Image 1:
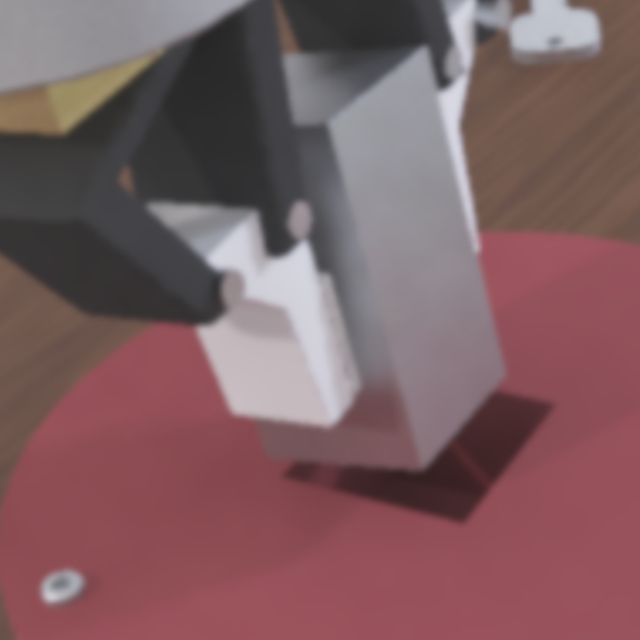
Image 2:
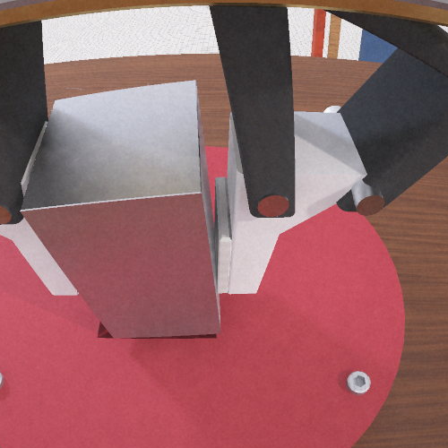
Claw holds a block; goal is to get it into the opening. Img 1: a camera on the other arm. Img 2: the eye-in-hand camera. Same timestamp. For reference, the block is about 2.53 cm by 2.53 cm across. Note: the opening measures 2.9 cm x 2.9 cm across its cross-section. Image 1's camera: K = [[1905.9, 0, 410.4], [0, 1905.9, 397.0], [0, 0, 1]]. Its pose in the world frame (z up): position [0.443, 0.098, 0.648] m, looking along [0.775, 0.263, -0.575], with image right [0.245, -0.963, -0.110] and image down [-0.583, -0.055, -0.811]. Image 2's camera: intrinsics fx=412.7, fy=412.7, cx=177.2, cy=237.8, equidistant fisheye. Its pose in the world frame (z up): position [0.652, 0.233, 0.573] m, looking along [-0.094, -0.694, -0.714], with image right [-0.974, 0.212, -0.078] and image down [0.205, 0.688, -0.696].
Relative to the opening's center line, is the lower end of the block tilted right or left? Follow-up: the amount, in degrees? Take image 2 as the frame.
Right, 5°

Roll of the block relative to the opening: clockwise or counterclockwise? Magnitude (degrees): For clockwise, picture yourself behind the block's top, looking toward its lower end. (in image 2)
Counterclockwise, 1°

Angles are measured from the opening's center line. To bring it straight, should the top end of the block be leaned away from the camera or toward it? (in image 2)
Lean it 9 degrees away from the camera.

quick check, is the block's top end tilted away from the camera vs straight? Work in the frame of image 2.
no

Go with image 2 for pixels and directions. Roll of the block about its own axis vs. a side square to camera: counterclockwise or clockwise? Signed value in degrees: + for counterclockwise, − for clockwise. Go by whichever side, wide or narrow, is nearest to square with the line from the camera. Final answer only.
-18

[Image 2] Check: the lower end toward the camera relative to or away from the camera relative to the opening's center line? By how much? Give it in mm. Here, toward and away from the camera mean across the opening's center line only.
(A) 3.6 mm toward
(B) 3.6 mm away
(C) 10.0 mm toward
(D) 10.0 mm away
A

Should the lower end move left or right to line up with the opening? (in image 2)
Left

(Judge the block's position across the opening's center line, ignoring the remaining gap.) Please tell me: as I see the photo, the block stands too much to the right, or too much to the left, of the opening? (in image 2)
Too much to the right

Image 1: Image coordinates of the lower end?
(388, 417)

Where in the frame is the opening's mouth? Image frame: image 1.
(420, 439)

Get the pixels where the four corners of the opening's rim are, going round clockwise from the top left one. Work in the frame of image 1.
(382, 365), (557, 403), (464, 524), (280, 476)

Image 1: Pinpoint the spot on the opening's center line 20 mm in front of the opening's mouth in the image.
(404, 322)

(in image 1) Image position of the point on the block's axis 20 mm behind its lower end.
(352, 290)

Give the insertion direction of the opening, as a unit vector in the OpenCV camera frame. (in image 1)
[0.11, 0.81, 0.57]

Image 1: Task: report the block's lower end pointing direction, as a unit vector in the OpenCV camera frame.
[0.23, 0.86, 0.45]

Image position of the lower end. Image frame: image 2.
(167, 288)

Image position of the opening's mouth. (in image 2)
(159, 290)

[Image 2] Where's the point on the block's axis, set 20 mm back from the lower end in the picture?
(151, 243)

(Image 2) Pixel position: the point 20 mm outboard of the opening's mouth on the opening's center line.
(149, 236)

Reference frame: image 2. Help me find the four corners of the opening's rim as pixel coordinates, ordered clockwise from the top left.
(113, 250), (214, 247), (216, 338), (97, 337)

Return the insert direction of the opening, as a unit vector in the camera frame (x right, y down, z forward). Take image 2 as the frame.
[0.08, 0.70, 0.71]

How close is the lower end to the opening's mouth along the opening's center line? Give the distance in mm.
5.0 mm

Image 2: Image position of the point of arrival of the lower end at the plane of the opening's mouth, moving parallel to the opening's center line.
(169, 300)

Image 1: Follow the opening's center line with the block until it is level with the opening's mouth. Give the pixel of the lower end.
(392, 445)

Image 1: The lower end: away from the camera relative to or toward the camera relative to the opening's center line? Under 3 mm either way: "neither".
neither

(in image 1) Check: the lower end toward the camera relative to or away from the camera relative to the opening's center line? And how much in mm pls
Toward, 0.4 mm
